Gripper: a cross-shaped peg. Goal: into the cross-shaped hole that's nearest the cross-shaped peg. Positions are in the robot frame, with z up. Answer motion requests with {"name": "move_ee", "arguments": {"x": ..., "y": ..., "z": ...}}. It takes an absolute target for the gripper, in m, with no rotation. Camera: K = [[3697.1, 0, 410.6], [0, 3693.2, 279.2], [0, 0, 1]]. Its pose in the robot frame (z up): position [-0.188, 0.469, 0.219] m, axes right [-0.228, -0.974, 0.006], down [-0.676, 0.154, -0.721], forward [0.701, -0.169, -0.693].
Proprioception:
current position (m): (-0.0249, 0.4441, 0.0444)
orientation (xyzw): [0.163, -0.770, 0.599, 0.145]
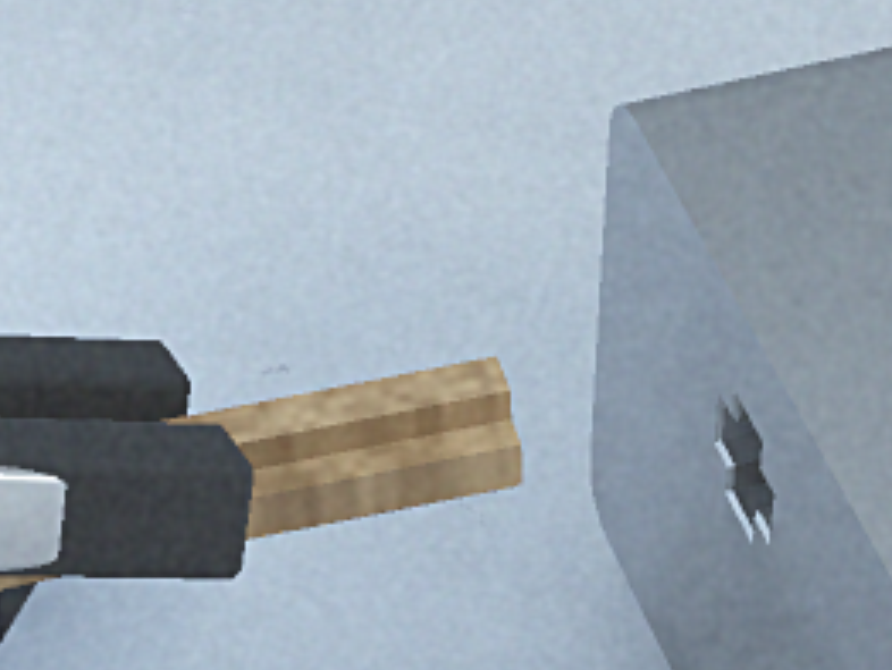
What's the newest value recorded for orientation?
[0.163, -0.770, 0.599, 0.145]

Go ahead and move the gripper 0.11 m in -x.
{"name": "move_ee", "arguments": {"x": -0.1349, "y": 0.4441, "z": 0.0444}}
